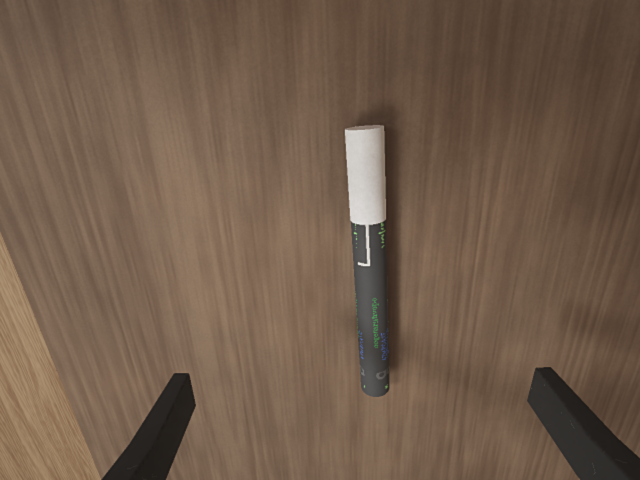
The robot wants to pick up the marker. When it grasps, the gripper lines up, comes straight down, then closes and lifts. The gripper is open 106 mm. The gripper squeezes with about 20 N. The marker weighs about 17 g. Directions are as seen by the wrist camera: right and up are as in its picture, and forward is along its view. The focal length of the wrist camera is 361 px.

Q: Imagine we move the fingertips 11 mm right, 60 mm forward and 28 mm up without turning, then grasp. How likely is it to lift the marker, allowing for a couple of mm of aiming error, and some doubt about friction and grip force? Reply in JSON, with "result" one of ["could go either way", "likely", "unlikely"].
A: {"result": "could go either way"}

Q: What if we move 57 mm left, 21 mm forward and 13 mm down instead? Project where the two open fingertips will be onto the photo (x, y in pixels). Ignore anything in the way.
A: [62, 401] and [344, 397]
